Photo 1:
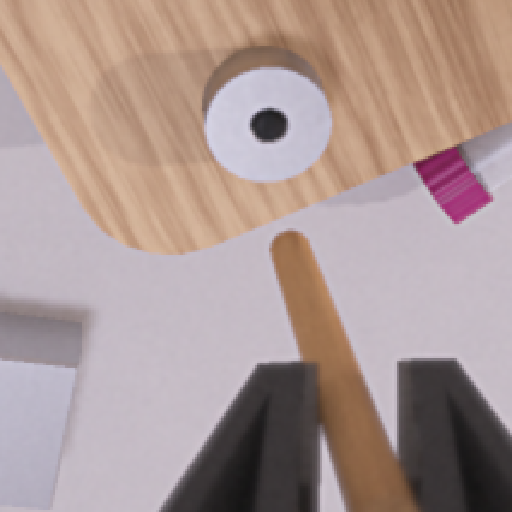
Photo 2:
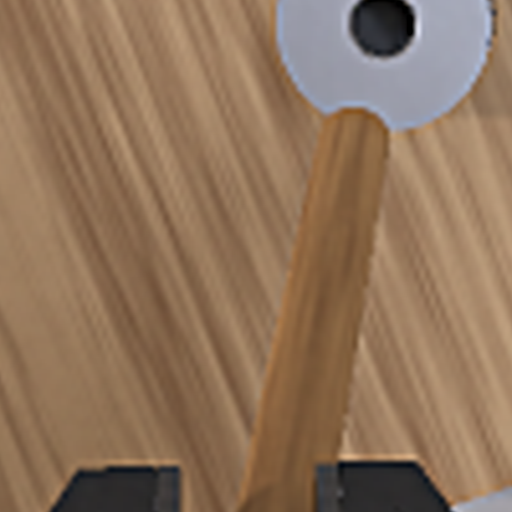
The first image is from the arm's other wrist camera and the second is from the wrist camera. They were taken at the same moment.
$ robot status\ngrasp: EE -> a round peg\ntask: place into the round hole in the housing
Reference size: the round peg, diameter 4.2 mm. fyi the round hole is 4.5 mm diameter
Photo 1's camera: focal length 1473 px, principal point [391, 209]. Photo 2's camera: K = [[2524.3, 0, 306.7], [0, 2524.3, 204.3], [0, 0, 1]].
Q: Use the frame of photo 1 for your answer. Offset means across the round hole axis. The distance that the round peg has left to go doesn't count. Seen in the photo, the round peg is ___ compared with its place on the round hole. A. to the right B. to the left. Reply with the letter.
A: B
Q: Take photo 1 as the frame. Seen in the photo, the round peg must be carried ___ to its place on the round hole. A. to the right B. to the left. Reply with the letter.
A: A
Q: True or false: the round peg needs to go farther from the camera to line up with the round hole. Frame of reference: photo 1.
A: True
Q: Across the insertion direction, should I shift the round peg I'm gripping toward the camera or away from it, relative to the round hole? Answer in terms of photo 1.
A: I should shift it away from the camera.
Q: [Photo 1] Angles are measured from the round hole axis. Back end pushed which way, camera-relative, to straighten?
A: Away from the camera.
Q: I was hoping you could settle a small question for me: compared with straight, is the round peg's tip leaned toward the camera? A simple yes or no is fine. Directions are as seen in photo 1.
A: No
